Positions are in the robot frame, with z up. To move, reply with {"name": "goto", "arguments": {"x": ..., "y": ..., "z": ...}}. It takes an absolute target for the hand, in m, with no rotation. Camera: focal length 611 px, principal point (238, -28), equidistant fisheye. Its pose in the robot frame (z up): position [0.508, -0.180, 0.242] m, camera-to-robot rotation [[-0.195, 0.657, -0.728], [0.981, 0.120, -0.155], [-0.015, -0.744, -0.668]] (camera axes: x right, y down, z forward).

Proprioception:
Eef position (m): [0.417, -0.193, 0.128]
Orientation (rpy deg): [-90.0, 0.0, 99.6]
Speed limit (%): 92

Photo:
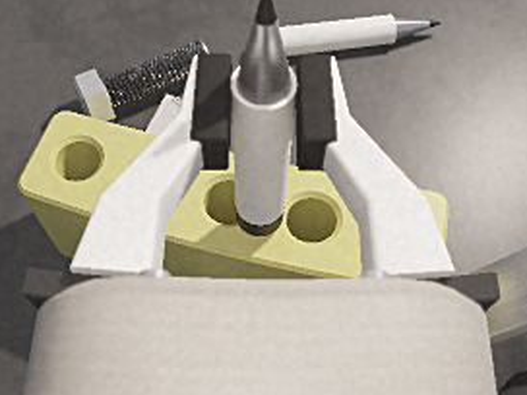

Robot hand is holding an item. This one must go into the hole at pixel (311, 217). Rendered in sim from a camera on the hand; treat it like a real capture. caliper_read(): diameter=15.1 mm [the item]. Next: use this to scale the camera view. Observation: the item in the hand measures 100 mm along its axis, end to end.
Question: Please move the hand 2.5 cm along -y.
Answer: {"name": "goto", "arguments": {"x": 0.417, "y": -0.218, "z": 0.128}}

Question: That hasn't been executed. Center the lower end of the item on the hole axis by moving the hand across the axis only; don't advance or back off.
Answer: {"name": "goto", "arguments": {"x": 0.414, "y": -0.176, "z": 0.128}}

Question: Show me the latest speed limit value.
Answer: 92%
